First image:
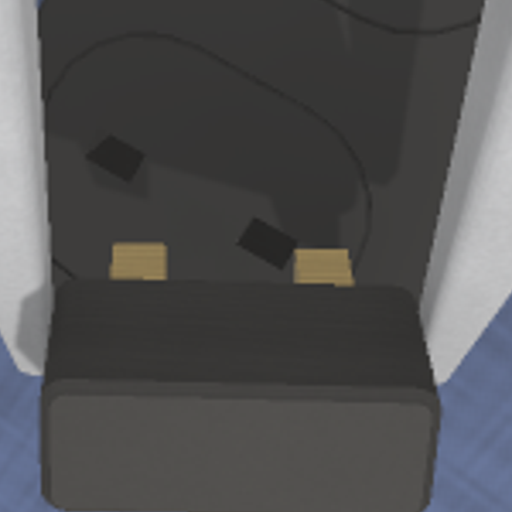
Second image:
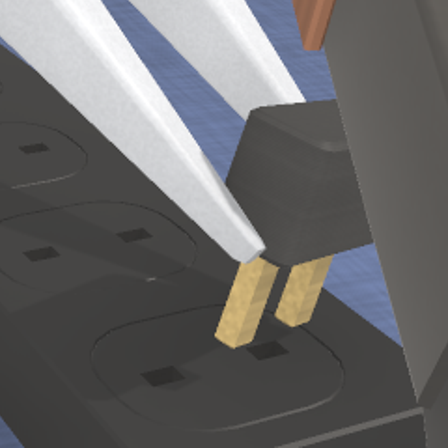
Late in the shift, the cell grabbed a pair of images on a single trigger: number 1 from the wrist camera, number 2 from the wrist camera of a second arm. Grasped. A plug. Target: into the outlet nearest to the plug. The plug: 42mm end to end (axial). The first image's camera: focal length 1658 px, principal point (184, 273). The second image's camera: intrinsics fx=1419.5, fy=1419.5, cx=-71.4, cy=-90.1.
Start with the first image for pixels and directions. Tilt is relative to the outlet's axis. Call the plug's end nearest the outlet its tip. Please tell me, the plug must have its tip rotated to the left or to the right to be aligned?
To the right.

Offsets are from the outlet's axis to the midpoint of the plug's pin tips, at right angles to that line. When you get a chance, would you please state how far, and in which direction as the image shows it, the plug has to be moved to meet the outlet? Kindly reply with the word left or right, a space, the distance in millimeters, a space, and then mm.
left 6.3 mm

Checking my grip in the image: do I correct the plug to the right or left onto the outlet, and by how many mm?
Left, 6.3 mm

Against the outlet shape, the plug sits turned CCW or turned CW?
CCW

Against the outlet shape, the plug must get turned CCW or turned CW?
CW

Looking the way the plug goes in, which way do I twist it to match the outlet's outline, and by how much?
Clockwise, 24°

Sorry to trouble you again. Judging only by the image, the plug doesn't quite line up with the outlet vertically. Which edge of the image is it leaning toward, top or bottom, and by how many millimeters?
Bottom, 5.5 mm

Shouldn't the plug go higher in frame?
Yes

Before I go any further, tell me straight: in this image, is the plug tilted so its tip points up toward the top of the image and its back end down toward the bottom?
Yes

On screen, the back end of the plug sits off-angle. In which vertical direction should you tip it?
Up
